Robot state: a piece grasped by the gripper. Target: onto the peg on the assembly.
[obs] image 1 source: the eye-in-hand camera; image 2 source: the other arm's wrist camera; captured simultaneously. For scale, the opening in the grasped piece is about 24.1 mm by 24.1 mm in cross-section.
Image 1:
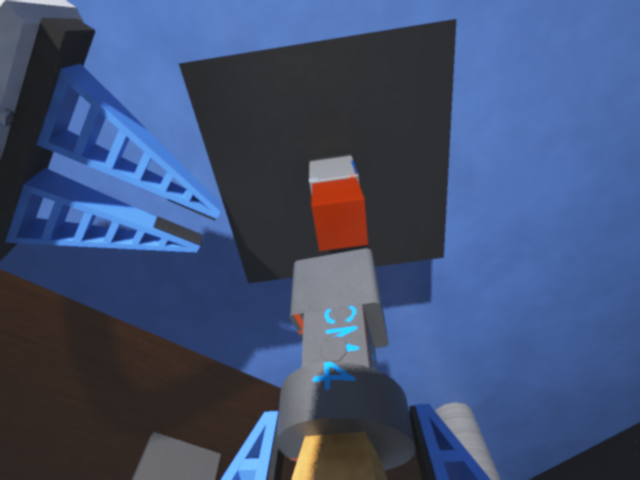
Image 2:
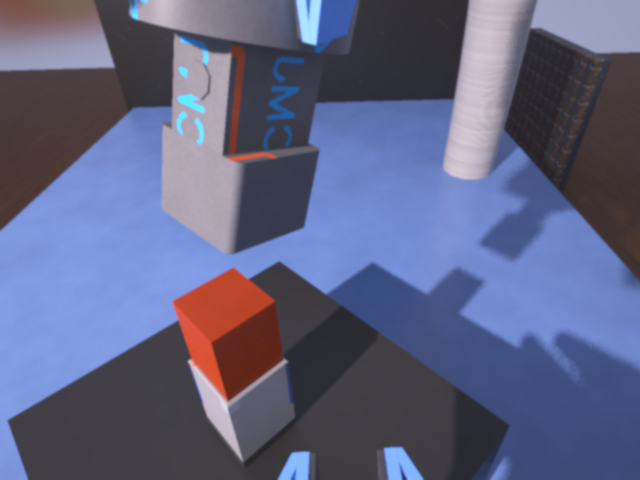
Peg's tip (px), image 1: (340, 226)
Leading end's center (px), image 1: (339, 278)
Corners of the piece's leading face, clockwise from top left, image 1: (292, 260), (370, 246), (380, 294), (313, 304)
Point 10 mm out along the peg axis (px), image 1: (342, 237)
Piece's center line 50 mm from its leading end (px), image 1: (347, 427)
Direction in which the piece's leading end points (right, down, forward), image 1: [-0.01, -0.70, 0.71]
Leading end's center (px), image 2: (235, 218)
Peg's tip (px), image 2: (223, 301)
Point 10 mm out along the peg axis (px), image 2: (217, 276)
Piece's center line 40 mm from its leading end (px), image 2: (252, 56)
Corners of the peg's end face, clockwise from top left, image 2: (172, 301), (233, 267), (275, 301), (210, 342)
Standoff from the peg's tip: 28.4 mm
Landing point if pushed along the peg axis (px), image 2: (249, 295)
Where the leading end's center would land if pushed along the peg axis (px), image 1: (334, 241)

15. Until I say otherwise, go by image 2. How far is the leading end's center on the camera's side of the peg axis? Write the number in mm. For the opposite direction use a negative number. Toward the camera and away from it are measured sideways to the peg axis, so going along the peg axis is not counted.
0.0

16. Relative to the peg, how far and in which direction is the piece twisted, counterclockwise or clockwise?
It's twisted 7° counterclockwise.

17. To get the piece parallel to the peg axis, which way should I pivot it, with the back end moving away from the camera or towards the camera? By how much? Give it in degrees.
Towards, 4 degrees

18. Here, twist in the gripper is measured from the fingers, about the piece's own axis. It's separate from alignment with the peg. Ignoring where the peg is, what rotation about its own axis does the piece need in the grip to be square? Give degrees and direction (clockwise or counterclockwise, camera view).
9° clockwise

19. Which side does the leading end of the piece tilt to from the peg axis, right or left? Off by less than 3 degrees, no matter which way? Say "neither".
Left

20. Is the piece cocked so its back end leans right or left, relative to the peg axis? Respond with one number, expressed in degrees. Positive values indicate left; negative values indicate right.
-15

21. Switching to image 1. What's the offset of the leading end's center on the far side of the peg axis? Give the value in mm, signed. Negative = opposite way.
7.1

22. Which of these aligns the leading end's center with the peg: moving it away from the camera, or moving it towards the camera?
Towards

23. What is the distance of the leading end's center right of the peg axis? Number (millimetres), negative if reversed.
-3.5

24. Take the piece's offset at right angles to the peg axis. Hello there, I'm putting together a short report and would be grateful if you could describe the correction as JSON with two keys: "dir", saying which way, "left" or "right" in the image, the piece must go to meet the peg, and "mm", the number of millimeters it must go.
{"dir": "right", "mm": 3.5}
